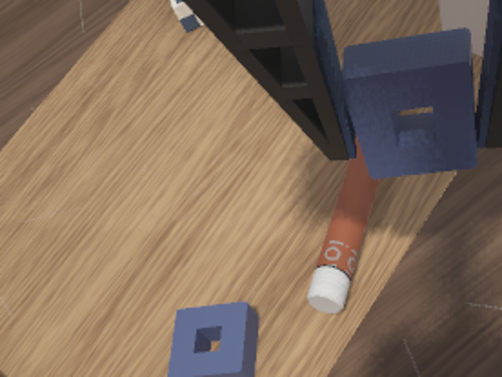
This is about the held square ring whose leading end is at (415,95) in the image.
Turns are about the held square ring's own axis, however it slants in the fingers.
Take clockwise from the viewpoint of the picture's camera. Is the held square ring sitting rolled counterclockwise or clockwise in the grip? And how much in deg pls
7° counterclockwise
